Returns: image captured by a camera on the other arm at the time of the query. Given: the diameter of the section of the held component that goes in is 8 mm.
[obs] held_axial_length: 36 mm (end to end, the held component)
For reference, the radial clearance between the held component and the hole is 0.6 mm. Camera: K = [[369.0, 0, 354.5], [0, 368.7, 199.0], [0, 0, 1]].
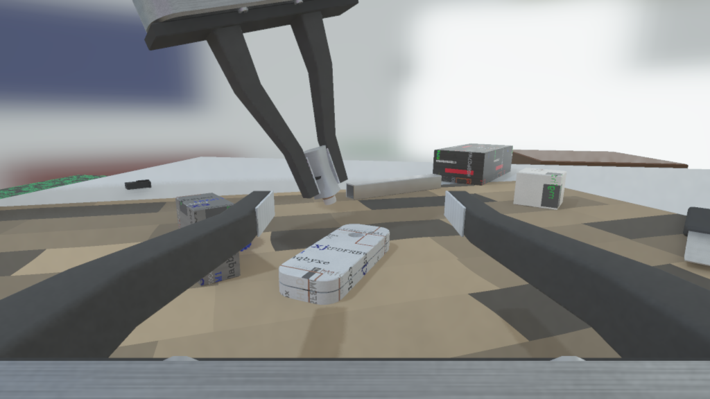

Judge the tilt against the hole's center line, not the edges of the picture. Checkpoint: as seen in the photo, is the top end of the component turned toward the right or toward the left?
left
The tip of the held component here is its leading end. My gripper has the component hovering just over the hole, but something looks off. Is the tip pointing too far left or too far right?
Too far right.
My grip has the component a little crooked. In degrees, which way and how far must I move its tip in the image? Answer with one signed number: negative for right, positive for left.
19°
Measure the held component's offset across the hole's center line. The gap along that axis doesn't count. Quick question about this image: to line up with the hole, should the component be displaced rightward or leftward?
It should be displaced rightward.
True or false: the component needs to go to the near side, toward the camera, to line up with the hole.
True
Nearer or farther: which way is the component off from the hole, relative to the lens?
Farther
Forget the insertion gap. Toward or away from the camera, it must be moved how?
Toward the camera
